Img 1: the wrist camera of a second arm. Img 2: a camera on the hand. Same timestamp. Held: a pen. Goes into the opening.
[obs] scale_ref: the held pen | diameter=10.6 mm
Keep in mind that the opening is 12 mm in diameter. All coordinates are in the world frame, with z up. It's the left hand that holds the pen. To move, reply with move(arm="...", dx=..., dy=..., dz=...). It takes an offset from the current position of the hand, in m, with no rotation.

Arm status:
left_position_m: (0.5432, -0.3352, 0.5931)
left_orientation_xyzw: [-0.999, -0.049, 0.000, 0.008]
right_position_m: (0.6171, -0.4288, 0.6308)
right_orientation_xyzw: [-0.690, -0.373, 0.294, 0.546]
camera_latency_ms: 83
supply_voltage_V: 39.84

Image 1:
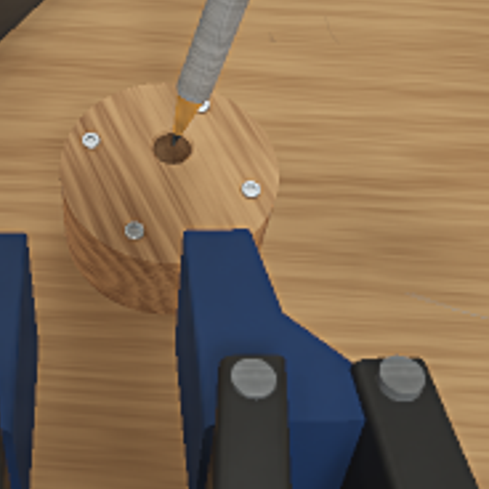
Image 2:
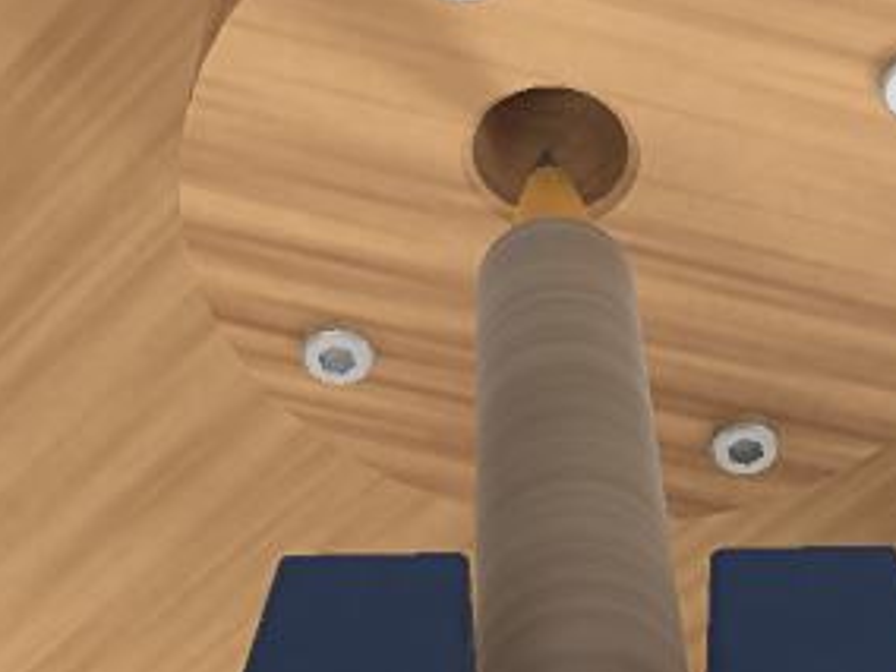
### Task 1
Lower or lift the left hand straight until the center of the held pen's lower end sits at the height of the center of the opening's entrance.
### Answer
move(arm="left", dx=0.0000, dy=0.0000, dz=-0.0003)

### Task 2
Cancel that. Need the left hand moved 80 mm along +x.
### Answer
move(arm="left", dx=0.0800, dy=0.0000, dz=0.0000)

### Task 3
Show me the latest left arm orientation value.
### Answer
[-0.999, -0.049, 0.000, 0.008]
